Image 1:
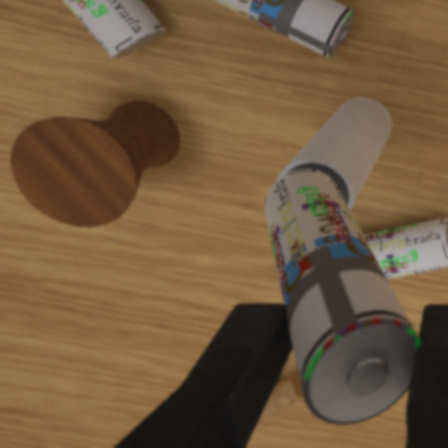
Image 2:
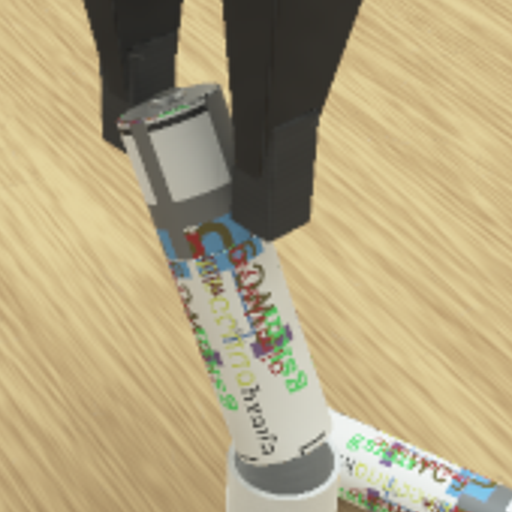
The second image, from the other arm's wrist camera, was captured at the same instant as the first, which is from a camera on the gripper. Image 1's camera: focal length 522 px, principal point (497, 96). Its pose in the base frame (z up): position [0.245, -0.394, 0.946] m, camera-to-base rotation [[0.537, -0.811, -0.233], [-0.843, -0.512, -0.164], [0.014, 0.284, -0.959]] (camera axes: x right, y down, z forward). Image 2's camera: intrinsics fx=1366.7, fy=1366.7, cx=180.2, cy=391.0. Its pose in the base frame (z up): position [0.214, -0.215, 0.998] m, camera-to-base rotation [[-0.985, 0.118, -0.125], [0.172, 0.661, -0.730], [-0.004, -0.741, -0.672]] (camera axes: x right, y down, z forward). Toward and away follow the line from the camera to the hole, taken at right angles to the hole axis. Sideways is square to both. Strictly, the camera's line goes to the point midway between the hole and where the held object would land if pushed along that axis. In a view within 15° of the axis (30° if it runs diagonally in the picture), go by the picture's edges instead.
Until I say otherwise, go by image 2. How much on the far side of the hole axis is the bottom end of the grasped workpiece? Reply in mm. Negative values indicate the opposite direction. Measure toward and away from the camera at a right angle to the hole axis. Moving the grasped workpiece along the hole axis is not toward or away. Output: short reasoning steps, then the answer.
Image 2: tip at (285, 440), hole at (284, 458)
Image 1: tip at (302, 201), hole at (314, 194)
Let g be the gap along the axis, d the offset away from image 2's camera, and s the offset to the right in image 2
s ≈ 0.0 mm
In image 2 it looks 3.4 mm out along the axis: 0.71 g + 0.71 d = 3.4
In image 1 it looks -1.4 mm across the axis (right is positive): 0.98 d - 0.21 s = -1.4
Solving: g = 6.2 mm, d = -1.4 mm
Answer: -1.4
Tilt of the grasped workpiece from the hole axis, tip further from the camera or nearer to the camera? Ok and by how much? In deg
18° nearer
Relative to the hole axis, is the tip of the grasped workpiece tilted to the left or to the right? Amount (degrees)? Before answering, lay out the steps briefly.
Tip at (285, 440)
50 mm back along its center line: (197, 185)
If it were straight, that would be at (300, 213)
The difference has a component of 108.5 px to the left
At about 6.12 px/mm, that's 108.5 / 6.12 = 17.7 mm
Its back end leans asin(17.7 / 50) = 21° that way, so its tip points to the right
Answer: 21° right
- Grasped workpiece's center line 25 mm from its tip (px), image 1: (319, 248)
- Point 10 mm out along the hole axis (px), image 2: (286, 419)
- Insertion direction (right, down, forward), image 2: [0.00, 0.74, 0.67]
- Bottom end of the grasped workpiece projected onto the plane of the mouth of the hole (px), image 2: (284, 464)
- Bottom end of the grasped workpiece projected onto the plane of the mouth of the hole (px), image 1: (310, 191)
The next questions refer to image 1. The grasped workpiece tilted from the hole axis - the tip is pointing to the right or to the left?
Left
